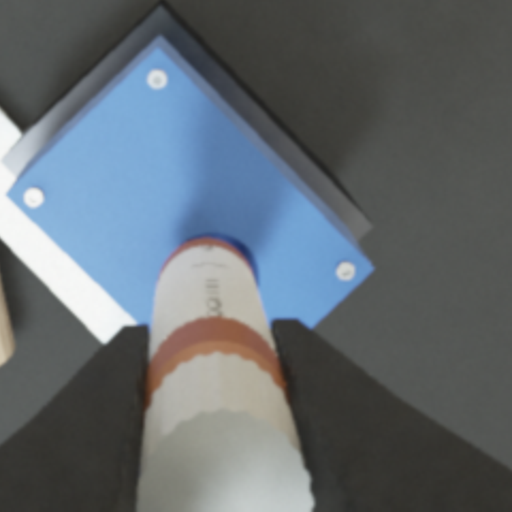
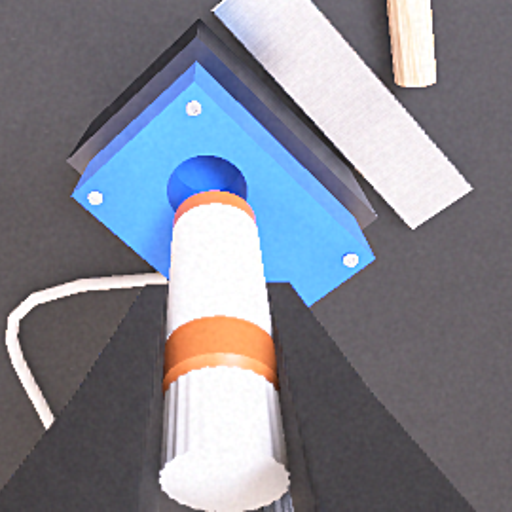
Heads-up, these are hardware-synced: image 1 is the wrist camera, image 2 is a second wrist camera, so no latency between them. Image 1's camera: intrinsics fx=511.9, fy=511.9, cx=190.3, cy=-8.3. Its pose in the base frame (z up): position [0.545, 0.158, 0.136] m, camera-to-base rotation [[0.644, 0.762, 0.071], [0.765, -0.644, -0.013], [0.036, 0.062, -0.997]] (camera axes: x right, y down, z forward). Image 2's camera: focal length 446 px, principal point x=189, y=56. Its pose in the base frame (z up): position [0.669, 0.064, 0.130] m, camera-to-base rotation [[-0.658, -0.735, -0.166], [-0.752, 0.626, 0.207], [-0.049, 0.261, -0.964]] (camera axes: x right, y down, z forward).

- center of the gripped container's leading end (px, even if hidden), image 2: x=214, y=217
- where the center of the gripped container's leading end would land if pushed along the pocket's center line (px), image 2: x=214, y=201
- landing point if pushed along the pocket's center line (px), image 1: x=203, y=266
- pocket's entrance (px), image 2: x=207, y=191
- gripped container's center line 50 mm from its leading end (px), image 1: x=219, y=447
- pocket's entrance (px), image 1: x=211, y=279
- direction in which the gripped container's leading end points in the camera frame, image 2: [0.02, -0.42, 0.91]
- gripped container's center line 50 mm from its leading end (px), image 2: x=222, y=418
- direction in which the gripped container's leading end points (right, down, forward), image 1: [-0.01, 0.11, 0.99]
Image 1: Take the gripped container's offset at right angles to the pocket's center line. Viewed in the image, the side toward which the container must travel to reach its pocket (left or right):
Right
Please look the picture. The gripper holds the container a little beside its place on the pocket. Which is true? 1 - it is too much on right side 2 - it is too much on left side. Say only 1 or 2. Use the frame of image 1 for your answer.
2
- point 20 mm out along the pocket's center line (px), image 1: x=219, y=336
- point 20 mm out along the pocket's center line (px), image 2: x=206, y=234
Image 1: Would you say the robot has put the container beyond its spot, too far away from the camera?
No
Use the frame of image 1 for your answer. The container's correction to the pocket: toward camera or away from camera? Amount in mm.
Away from camera, 4 mm.
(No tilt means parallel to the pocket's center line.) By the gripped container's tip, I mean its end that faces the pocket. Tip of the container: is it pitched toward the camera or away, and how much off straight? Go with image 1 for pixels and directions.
Away, 10°
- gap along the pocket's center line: 8 mm
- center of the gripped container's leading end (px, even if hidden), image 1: x=205, y=285
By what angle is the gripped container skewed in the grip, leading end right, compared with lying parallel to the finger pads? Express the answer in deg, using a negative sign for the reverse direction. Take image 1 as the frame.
0
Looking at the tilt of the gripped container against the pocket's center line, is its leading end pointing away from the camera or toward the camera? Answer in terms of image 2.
toward
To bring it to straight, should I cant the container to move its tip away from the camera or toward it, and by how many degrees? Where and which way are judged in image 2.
Tip away from the camera, 10°
